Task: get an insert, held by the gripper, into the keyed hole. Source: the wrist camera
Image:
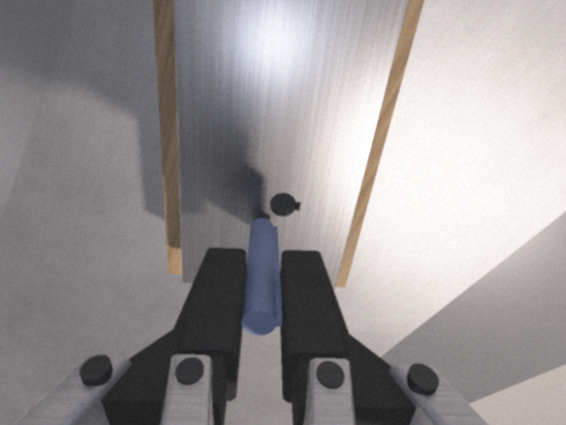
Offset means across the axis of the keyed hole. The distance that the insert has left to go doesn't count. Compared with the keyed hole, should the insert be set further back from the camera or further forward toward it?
Further forward
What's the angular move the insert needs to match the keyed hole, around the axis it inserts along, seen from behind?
4 degrees clockwise
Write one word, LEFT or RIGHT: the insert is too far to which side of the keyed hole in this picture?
LEFT
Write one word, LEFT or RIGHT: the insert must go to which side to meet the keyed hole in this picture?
RIGHT
